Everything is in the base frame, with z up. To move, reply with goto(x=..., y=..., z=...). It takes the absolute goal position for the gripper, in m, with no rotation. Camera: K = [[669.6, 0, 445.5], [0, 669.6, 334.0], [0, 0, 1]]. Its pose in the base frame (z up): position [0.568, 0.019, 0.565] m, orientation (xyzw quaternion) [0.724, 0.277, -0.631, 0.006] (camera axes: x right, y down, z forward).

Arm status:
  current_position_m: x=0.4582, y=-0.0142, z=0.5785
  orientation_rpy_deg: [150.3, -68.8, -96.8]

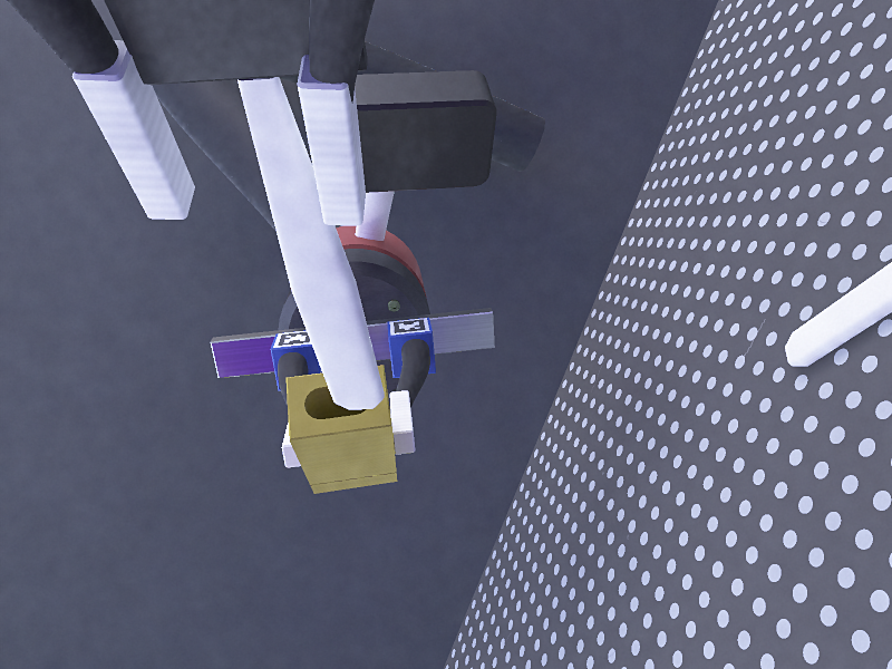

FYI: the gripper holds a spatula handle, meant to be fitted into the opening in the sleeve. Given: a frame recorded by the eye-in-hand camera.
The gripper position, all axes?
x=0.4582, y=-0.0142, z=0.5785
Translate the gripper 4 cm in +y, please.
goto(x=0.4582, y=0.0258, z=0.5785)
